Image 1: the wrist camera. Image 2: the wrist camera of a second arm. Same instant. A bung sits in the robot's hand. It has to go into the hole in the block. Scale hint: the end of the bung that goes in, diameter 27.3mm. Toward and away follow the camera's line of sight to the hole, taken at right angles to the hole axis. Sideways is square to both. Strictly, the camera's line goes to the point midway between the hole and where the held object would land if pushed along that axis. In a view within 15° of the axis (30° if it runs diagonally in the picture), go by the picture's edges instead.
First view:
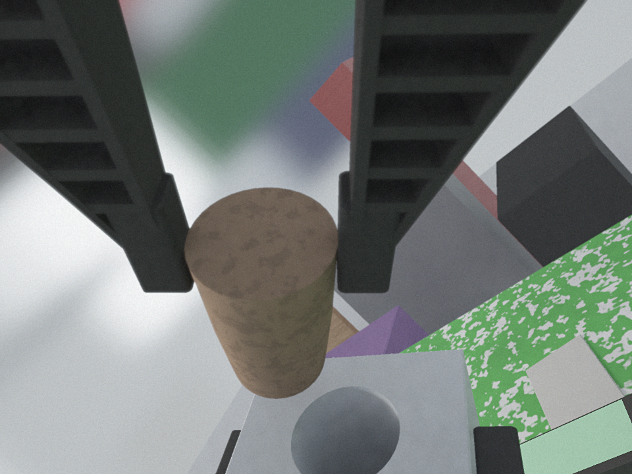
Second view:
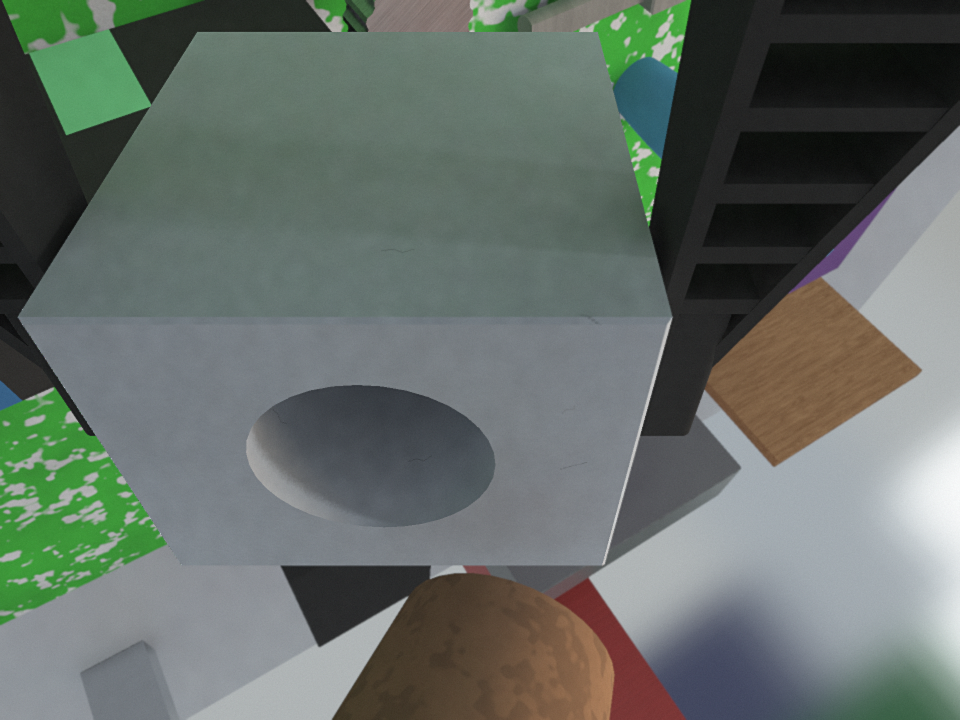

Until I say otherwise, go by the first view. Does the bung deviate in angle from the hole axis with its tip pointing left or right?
Left

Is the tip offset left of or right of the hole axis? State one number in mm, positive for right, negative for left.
-6.1

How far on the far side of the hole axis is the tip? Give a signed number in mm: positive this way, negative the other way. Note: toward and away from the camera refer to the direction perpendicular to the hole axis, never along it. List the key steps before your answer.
The first view: tip at (279, 354), hole at (344, 432)
The second view: tip at (504, 649), hole at (372, 465)
Let g be the gap along the axis, d the offset away from the first view's camera, and s the offset to the right in the first view
s ≈ -6.1 mm
In the first view it looks 23.8 mm out along the axis: 0.62 g + 0.78 d + 0.03 s = 23.8
In the second view it looks 16.6 mm across the axis (right is positive): 0.68 d - 0.73 s = 16.6
Solving: g = 16.2 mm, d = 17.9 mm
Answer: 17.9

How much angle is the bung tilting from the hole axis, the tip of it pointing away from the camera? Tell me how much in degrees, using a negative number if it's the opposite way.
21

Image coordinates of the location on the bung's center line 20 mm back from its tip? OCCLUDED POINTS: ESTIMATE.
(272, 309)

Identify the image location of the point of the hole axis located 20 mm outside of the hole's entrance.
(319, 377)

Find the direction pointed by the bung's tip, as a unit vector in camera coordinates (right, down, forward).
[0.02, 0.68, 0.73]

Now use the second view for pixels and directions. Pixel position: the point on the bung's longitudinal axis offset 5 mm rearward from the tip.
(489, 691)

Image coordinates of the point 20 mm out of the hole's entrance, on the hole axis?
(350, 644)

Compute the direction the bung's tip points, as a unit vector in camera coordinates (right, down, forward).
[0.33, -0.54, 0.78]

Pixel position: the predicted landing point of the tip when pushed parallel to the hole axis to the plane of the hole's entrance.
(501, 519)

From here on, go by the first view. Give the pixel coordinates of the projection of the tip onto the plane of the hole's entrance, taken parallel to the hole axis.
(299, 394)

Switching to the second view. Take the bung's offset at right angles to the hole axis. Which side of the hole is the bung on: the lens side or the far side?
the far side
